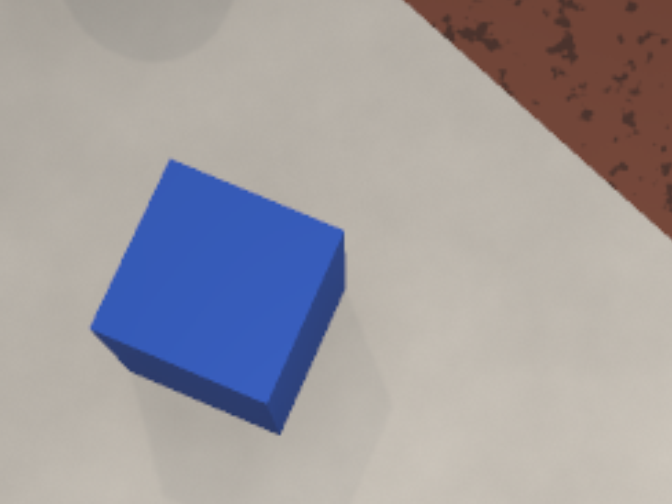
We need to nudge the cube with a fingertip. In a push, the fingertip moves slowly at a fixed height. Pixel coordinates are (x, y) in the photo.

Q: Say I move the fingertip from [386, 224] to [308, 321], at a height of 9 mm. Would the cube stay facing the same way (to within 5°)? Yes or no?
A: No
